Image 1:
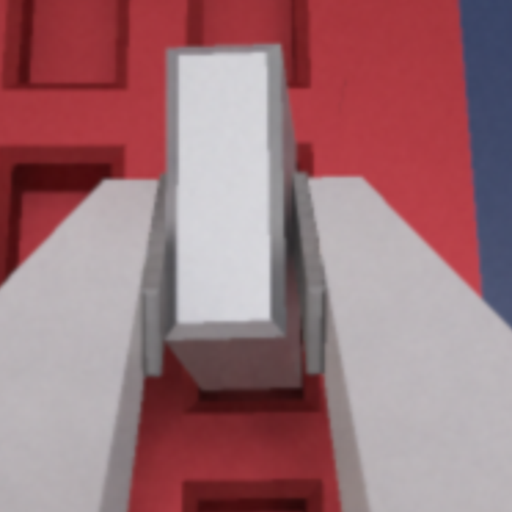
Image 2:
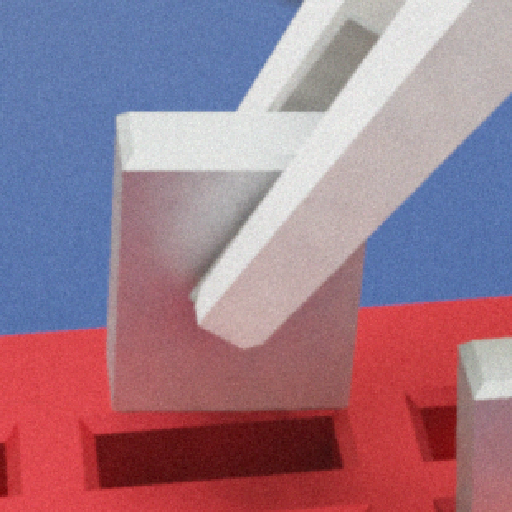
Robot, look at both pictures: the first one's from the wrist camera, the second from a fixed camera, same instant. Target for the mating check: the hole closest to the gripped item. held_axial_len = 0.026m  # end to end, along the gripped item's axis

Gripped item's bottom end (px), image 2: (225, 389)
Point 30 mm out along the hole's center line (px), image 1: (253, 148)
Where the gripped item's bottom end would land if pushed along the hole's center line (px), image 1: (250, 283)
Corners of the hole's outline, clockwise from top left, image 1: (199, 157), (299, 156), (304, 396), (197, 398)
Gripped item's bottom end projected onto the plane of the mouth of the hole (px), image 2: (227, 440)
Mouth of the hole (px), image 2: (217, 441)
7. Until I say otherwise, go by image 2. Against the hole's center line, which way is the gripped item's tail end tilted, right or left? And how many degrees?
Right, 5°
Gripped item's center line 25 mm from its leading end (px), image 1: (224, 188)
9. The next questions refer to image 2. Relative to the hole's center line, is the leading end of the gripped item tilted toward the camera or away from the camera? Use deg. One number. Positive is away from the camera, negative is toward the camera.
+4
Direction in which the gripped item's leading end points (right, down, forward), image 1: [0.05, 0.38, 0.93]
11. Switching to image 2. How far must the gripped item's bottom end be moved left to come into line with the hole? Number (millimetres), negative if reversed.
+0.9
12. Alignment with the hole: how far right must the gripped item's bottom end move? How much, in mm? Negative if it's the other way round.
-0.9
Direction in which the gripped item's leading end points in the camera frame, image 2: [-0.07, 0.79, 0.61]
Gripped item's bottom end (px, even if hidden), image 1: (251, 265)
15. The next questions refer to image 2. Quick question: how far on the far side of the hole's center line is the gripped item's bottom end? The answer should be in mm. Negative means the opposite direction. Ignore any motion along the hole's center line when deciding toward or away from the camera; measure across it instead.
+0.1
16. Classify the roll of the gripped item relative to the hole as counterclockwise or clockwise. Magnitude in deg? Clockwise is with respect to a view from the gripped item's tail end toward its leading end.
0°
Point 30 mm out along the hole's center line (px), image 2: (205, 139)
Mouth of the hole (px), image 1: (250, 272)
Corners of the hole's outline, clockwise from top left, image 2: (93, 422), (331, 403), (344, 460), (99, 480)
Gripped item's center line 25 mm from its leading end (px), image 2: (243, 146)
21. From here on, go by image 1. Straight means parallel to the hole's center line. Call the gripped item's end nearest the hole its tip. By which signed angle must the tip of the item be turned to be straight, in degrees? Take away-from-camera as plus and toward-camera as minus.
-5°
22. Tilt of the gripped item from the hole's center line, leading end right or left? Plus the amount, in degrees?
Right, 5°
